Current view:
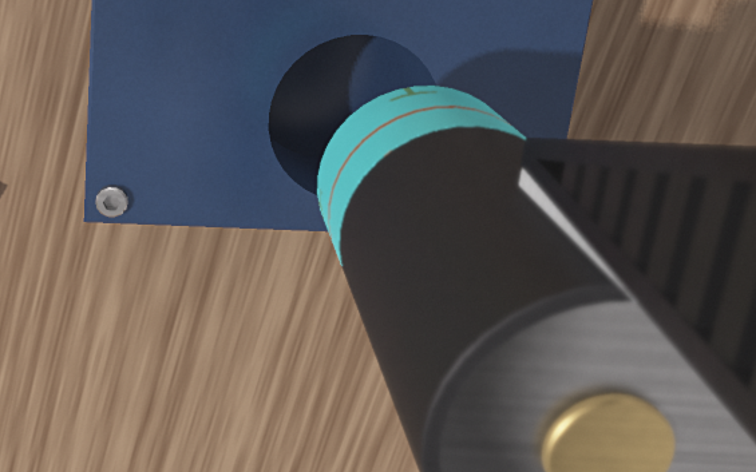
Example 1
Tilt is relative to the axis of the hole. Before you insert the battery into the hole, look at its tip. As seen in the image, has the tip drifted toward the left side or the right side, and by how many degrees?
The right side, 2.7 degrees
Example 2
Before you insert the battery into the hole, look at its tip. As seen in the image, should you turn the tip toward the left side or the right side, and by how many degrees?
The left side, 2.7 degrees
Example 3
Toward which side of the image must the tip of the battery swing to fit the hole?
Left
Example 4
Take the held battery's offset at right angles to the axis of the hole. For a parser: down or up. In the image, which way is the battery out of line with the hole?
down
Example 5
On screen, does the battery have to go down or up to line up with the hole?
Up
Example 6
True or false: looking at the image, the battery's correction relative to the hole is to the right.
False
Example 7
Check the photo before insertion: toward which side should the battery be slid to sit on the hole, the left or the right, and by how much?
The left, 2.8 mm
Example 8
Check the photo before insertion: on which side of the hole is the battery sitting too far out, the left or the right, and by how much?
The right, 2.8 mm
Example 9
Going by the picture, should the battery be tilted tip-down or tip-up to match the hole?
tip-down
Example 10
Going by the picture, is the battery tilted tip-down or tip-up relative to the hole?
tip-up
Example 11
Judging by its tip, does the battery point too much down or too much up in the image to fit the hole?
up
